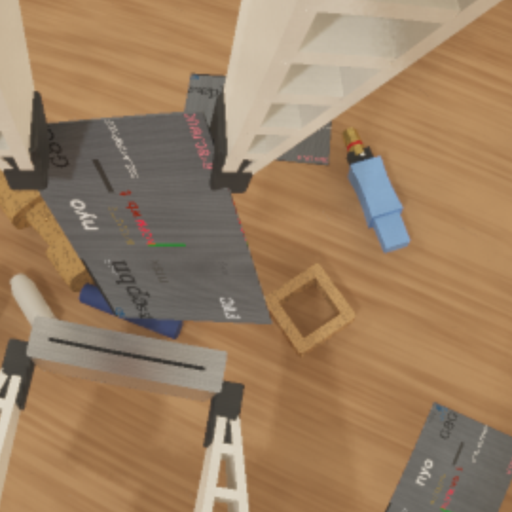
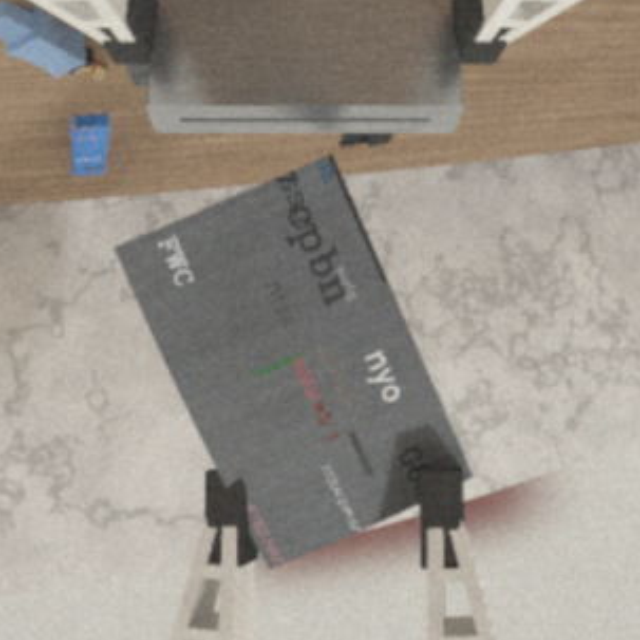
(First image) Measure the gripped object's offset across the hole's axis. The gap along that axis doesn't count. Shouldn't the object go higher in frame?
No
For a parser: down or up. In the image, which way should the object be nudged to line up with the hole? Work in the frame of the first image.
down
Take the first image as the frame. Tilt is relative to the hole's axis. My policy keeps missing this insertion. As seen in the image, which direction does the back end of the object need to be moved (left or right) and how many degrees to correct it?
Right, 19 degrees
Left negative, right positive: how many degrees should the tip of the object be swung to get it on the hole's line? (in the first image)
-19°
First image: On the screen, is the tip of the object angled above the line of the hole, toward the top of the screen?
No
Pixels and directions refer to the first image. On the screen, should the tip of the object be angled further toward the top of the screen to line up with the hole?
Yes
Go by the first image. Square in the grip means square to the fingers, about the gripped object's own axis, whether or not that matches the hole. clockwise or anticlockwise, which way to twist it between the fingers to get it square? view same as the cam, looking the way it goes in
anticlockwise
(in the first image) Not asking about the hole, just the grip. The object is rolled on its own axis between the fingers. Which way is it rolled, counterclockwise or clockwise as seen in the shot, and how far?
Clockwise, 16°
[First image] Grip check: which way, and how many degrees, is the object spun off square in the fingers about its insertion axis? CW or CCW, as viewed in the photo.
CW 16°
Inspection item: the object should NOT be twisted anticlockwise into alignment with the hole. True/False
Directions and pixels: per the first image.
False
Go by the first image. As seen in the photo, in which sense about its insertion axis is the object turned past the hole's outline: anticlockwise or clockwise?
clockwise
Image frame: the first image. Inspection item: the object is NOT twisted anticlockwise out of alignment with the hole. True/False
True
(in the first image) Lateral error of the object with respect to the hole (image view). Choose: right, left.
Right
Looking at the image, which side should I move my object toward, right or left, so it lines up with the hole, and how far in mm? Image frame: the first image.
Left, 20.7 mm
